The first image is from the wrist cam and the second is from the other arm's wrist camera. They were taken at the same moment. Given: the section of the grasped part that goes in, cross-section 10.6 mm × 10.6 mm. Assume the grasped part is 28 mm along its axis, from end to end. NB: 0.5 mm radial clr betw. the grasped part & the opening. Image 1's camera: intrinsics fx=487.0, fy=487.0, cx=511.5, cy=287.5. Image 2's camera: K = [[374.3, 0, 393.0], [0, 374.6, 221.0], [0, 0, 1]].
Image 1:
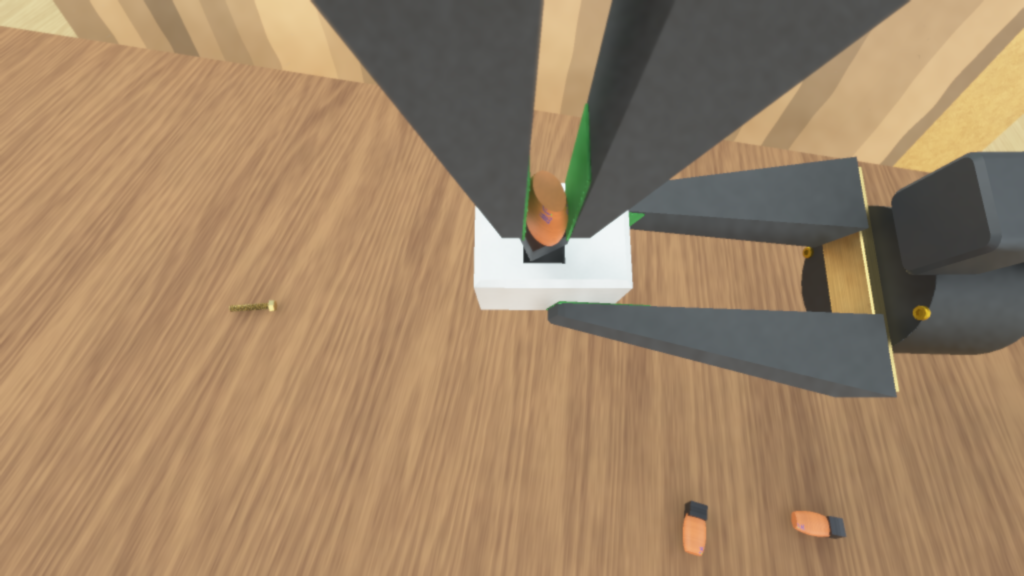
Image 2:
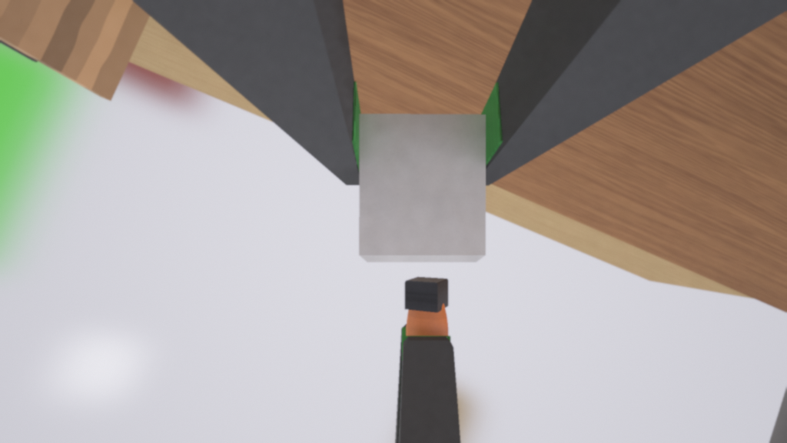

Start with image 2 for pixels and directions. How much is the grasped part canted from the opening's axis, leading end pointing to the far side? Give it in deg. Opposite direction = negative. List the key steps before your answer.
Leading end at (427, 279)
10 mm back along its center line: (426, 311)
If it were straight, that would be at (426, 311)
The difference has a component of 0.0 px to the near side
At about 0.73 px/mm, that's 0.0 / 0.73 = 0.0 mm
Its tail end leans asin(0.0 / 10) = 0° that way
Answer: 0
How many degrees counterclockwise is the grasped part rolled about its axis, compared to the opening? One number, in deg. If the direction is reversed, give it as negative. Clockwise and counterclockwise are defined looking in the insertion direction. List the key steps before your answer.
Across its leading end, its midline runs from (412, 278) to (442, 280)
Matched to the opening, that would run from (410, 279) to (443, 279)
So it's rolled about 26° counterclockwise
Answer: 26
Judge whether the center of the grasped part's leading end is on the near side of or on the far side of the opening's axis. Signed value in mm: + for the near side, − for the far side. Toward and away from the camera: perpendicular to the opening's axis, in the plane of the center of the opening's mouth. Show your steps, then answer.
Image 2: leading end at (427, 279), opening at (426, 255)
Image 1: leading end at (540, 235), opening at (543, 243)
Let g be the gap along the axis, d the offset away from image 2's camera, and s the offset to the right in image 2
s ≈ 0.3 mm
In image 2 it looks 7.7 mm out along the axis: 1.0 g - 0.08 d = 7.7
In image 1 it looks -1.4 mm across the axis (right is positive): -0.95 d + 0.32 s = -1.4
Solving: g = 7.8 mm, d = 1.6 mm
Answer: -1.6
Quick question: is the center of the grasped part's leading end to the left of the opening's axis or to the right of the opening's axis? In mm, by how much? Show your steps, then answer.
Leading end at (427, 279), opening at (426, 255)
Gap along the axis ≈ 7.8 mm
Pushed straight in, it lands at (427, 254)
Its miss has a component of 0.9 px right
Scale that way ≈ 3.2 px/mm
Offset = 0.9 / 3.2 = 0.3 mm
Answer: 0.3 mm right
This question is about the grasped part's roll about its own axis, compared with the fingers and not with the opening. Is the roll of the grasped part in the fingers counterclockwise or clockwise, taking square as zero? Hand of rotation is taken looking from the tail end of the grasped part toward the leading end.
Counterclockwise
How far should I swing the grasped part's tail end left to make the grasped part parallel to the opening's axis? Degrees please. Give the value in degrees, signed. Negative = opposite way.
0
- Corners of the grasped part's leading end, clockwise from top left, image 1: (514, 227), (548, 211), (565, 244), (531, 260)
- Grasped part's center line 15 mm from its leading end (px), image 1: (544, 215)
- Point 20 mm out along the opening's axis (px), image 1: (549, 217)
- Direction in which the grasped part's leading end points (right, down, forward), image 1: [-0.01, 0.22, 0.98]
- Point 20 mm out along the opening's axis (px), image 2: (426, 319)
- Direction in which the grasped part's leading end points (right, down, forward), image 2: [0.00, -1.00, 0.02]
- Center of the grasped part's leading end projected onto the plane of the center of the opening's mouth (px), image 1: (538, 244)
